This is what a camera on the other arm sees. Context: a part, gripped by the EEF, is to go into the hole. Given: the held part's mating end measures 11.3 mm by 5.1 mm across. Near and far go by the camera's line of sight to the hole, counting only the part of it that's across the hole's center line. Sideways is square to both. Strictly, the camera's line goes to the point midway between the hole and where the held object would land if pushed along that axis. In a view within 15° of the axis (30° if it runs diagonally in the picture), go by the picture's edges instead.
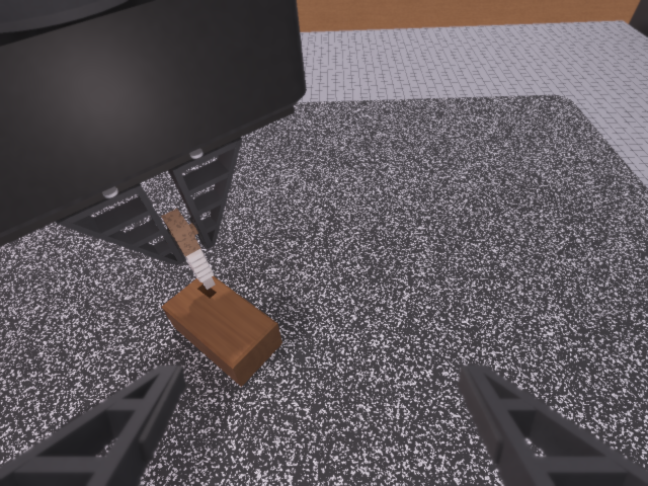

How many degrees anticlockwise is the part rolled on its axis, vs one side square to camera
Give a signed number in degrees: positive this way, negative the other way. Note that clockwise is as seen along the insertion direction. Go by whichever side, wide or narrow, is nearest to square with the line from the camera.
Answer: +4
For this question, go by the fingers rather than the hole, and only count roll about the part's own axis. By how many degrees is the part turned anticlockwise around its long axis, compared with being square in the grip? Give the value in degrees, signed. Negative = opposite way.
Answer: 0
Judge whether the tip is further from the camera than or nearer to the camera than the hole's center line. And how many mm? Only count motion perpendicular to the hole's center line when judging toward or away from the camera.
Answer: 8.1 mm nearer
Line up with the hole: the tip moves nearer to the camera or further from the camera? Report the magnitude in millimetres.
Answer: 8.1 mm further
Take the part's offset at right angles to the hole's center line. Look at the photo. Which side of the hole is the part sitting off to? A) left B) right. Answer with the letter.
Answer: B
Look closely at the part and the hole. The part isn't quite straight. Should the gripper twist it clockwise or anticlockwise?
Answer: anticlockwise
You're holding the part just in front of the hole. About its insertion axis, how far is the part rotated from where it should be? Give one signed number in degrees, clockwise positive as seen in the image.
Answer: +15°
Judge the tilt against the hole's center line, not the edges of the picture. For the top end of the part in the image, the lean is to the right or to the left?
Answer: left
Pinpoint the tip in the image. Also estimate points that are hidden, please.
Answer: x=207, y=280
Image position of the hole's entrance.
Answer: x=206, y=290
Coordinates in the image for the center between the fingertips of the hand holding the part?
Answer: x=194, y=251
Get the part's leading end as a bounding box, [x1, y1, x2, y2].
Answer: [198, 272, 215, 289]
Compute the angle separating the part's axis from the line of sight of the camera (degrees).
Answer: 40
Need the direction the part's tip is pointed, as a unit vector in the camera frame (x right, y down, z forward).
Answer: [0.07, 0.64, 0.77]
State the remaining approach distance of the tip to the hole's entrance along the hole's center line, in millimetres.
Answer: 17.0 mm
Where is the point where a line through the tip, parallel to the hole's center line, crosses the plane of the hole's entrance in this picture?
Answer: x=214, y=298
